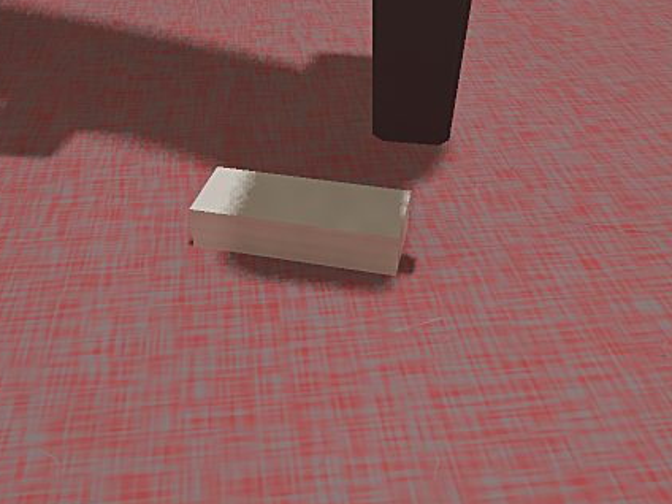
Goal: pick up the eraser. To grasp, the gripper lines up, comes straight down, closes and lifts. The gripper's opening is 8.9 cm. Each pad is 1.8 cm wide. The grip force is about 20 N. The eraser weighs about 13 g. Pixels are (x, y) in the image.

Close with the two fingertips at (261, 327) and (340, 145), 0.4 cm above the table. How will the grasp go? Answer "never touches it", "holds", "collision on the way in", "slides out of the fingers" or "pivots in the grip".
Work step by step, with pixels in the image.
Way in: clear.
The fingers overlap it by 0.8 cm from their tips.
Width at the pads: 2.2 cm
Once gripped, the pads press on it head-on.
Weight: about 13 g
Center of mass: (302, 218), 0.1 cm horizontally from the middle of where it's gripped
The pads can hold that.
Answer: holds
